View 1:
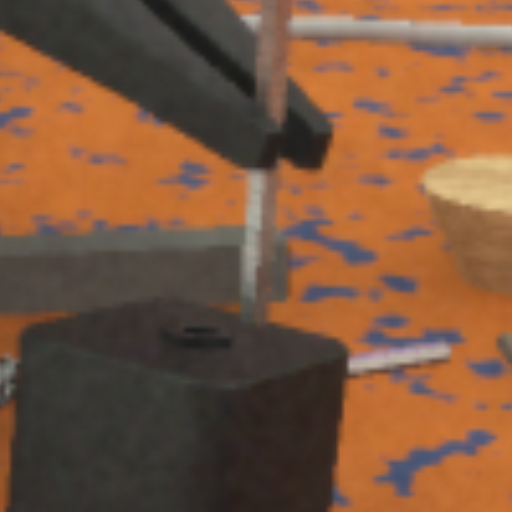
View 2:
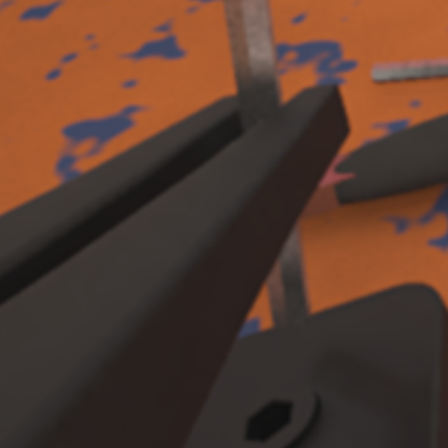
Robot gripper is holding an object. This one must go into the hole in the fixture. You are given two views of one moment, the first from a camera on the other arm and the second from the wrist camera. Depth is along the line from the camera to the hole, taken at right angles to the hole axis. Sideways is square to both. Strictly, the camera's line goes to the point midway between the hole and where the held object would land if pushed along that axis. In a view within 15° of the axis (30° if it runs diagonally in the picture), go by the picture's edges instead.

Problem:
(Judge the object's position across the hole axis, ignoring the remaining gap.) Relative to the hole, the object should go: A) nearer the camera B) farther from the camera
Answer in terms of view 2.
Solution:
A
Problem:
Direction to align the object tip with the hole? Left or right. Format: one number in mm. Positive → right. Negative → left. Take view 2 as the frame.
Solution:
-6.0
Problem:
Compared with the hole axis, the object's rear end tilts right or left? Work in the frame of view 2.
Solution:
right
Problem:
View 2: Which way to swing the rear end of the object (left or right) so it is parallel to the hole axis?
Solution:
left
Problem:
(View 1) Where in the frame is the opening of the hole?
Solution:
(198, 329)
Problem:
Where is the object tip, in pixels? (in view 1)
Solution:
(253, 319)
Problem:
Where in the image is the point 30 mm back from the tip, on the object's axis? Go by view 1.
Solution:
(273, 50)
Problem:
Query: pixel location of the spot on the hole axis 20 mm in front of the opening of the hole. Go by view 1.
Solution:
(216, 144)
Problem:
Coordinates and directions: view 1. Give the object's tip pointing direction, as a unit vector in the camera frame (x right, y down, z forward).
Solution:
[-0.12, 0.84, 0.53]
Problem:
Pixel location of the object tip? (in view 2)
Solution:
(292, 318)
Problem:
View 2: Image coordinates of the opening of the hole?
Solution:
(268, 420)
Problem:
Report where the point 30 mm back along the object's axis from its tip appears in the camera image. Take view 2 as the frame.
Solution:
(254, 52)
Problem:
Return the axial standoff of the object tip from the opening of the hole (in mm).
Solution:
3.2 mm
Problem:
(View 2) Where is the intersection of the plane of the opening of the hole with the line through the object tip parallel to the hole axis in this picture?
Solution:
(306, 338)
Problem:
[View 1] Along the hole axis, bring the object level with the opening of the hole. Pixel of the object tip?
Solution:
(250, 349)
